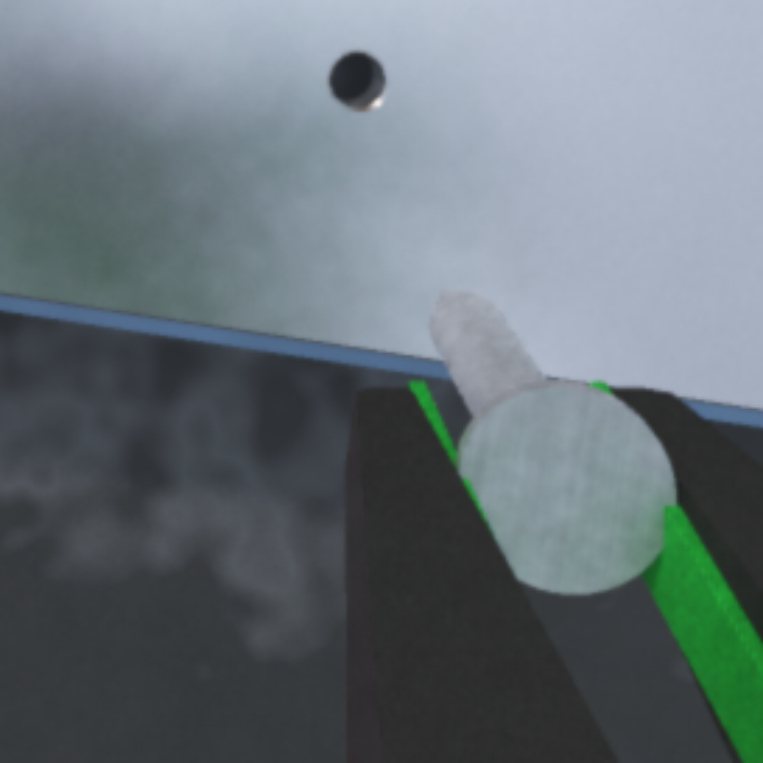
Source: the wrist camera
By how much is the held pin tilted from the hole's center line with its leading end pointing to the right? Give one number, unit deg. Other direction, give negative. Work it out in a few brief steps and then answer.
Leading end at (445, 293)
30 mm back along its center line: (560, 481)
If it were straight, that would be at (660, 486)
The difference has a component of 95.5 px to the left
At about 19.29 px/mm, that's 95.5 / 19.29 = 5.0 mm
Its back end leans asin(5.0 / 30) = 10° that way, so its leading end points to the right
Answer: 10
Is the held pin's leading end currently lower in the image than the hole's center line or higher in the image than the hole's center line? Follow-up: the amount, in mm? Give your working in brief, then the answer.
Leading end at (445, 293), hole at (358, 80)
Gap along the axis ≈ 34.5 mm
Pushed straight in, it lands at (307, 168)
Its miss has a component of 87.6 px toward the bottom of the picture
Scale that way ≈ 10.83 px/mm
Offset = 87.6 / 10.83 = 8.1 mm
Answer: Lower, 8.1 mm
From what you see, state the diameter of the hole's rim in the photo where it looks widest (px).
56 px
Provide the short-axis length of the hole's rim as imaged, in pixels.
55 px
